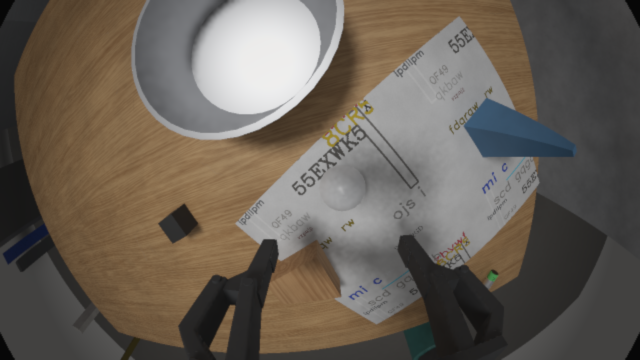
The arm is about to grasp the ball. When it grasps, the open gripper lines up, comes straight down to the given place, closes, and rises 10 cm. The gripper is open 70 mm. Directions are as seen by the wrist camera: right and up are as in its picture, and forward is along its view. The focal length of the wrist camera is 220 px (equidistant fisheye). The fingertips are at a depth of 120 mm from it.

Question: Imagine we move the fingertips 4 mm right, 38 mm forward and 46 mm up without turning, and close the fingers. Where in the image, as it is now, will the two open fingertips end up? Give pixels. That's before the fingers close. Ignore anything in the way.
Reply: (292, 168) and (387, 167)

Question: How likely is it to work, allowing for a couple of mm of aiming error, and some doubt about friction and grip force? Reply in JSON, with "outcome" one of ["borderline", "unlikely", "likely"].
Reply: {"outcome": "borderline"}
